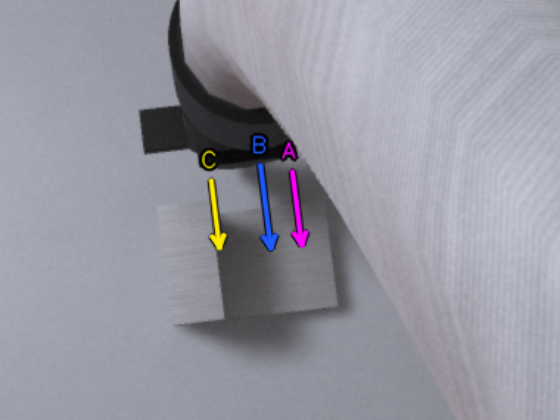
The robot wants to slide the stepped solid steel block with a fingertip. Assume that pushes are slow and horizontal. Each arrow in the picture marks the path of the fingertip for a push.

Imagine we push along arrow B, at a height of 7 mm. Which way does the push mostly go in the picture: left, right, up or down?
down

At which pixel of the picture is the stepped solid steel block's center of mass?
(221, 265)

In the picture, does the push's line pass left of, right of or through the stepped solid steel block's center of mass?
Right of it

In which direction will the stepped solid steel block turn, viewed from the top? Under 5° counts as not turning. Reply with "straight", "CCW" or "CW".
CW
